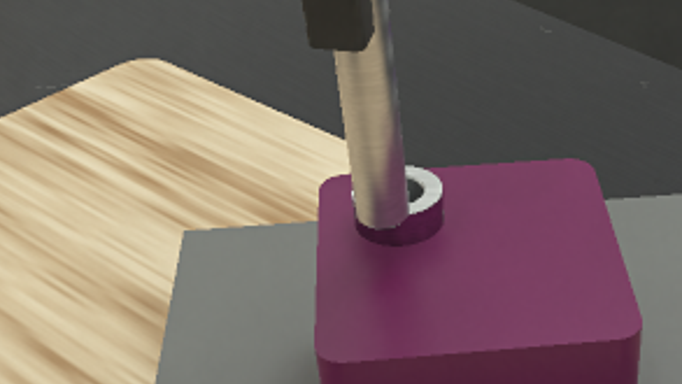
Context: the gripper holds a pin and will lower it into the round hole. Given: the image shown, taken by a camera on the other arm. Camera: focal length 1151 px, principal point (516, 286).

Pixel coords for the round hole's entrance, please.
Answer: (397, 190)

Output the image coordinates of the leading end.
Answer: (384, 218)

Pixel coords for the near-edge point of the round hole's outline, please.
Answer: (398, 204)

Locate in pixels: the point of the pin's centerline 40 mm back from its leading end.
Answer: (365, 62)

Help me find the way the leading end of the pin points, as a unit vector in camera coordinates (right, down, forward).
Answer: [0.02, 0.76, 0.65]

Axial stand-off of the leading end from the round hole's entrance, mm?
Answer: 0 mm

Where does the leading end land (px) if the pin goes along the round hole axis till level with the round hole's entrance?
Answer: (384, 219)

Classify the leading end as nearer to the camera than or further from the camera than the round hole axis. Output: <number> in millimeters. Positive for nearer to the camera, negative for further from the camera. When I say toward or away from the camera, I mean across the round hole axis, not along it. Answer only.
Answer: 12

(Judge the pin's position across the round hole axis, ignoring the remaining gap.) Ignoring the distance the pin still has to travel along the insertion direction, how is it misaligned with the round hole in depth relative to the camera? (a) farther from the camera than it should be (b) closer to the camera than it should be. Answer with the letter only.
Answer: b

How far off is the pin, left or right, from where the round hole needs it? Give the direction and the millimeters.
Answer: 4 mm left

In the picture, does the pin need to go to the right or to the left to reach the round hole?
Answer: It needs to go to the right.

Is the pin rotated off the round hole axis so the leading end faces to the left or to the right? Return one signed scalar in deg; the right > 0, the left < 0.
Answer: 1.1
